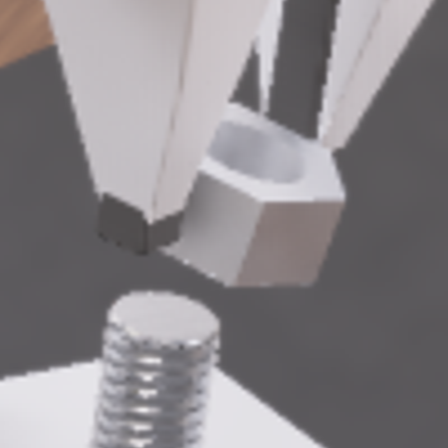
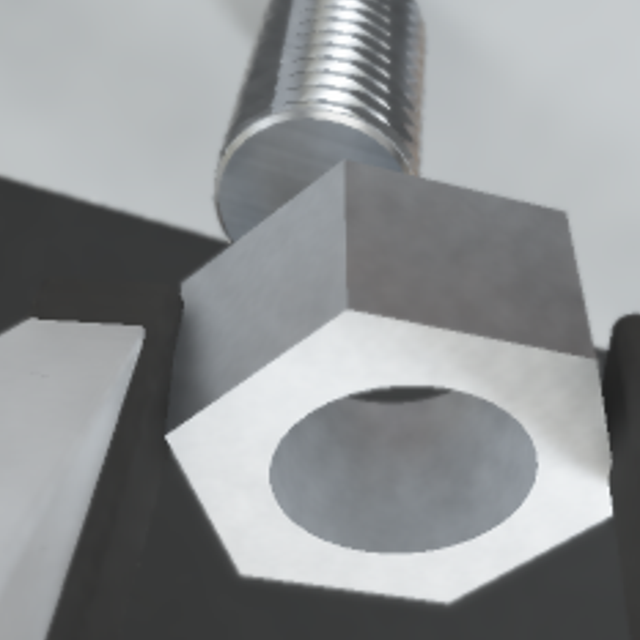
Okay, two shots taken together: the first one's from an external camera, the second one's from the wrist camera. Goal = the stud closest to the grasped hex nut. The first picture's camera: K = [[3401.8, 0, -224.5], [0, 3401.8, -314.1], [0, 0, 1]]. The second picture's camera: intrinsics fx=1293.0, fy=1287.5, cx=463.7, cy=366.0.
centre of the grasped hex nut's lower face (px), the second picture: (395, 323)
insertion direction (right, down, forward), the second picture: [0.00, -0.61, 0.80]
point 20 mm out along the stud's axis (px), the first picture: (185, 185)
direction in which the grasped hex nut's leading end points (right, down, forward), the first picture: [-0.27, 0.91, 0.32]
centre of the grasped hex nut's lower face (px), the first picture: (218, 235)
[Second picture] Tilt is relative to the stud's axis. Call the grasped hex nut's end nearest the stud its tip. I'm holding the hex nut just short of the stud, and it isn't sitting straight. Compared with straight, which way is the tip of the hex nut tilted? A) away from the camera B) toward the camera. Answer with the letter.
B
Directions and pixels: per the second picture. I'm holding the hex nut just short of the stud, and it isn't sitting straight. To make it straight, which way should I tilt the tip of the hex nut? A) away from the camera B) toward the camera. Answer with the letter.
A
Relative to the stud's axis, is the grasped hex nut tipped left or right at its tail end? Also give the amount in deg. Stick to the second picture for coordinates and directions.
right, 5°
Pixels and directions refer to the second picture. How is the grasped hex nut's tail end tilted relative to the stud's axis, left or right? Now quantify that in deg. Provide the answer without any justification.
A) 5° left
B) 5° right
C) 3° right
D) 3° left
B
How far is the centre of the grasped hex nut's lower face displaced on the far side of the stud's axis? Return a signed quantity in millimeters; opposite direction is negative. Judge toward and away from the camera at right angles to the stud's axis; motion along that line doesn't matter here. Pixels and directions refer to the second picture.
2
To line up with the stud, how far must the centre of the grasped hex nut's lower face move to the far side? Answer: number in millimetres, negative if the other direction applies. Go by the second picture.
-2
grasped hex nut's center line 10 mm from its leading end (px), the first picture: (241, 173)
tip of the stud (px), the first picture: (165, 316)
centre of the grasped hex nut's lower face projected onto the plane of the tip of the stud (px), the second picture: (401, 236)
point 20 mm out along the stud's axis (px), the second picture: (288, 366)
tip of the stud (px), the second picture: (315, 205)
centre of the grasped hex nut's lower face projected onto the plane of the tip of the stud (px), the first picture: (206, 310)
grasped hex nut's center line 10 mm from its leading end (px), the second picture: (402, 432)
